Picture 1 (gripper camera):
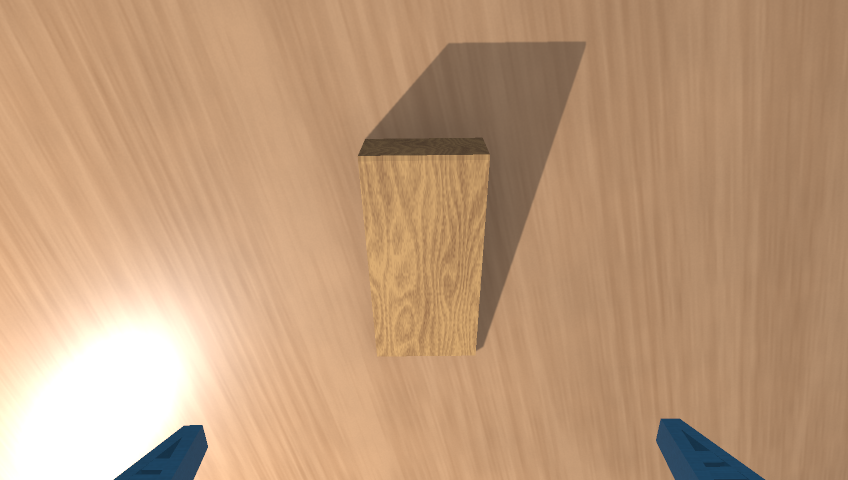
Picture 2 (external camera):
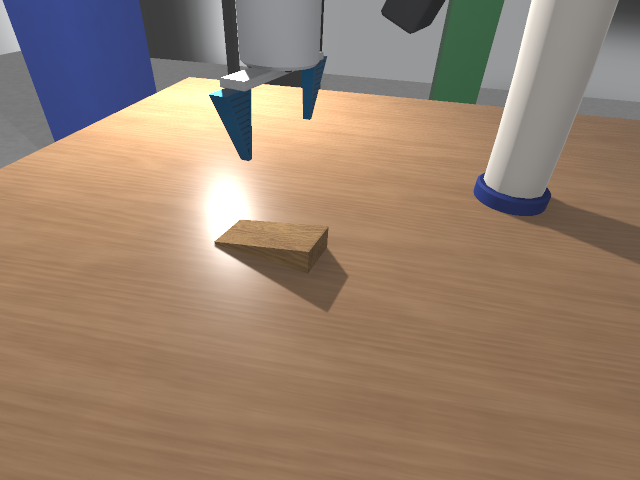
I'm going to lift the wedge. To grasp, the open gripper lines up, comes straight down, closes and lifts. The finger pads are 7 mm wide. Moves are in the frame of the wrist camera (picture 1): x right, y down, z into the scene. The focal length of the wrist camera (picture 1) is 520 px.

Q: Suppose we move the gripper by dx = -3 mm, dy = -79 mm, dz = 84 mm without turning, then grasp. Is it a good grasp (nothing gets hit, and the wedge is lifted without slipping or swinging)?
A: Yes.

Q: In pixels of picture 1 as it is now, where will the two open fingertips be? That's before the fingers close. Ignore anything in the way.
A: (289, 151) and (554, 146)

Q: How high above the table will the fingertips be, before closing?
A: 10 mm
